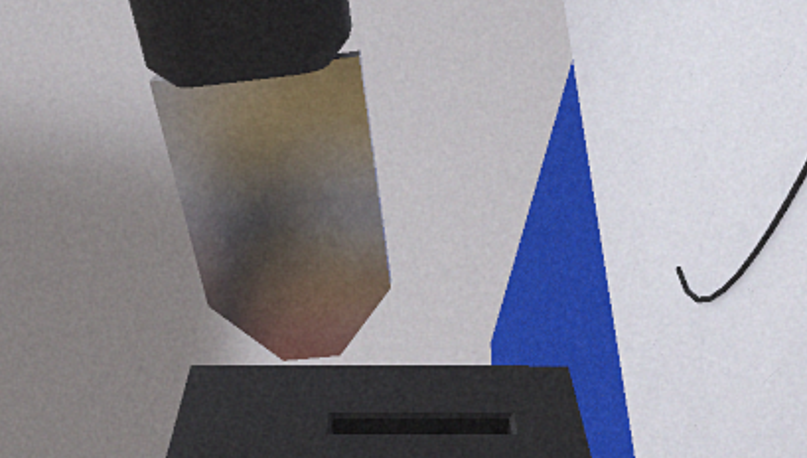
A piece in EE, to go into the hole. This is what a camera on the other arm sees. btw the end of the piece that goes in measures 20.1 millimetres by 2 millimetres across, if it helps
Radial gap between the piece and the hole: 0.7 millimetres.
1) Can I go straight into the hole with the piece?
Not yet. Swing the piece's rear end 7° right and 2° to the near side, pivoting on its tip. Twist it 2° counterclockwise, as seen from its rear end. Move the piece 12.6 mm right and 0.8 mm to the near side. Then push it straight in.
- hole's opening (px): (421, 423)
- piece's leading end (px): (312, 356)
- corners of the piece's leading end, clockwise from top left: (284, 356), (340, 351), (340, 355), (283, 361)
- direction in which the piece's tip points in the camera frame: [0.12, 0.79, 0.60]
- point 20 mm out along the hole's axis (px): (426, 272)
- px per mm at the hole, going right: 8.4
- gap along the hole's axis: 9.1 mm
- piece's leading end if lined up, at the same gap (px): (423, 358)
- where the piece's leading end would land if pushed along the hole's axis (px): (315, 420)
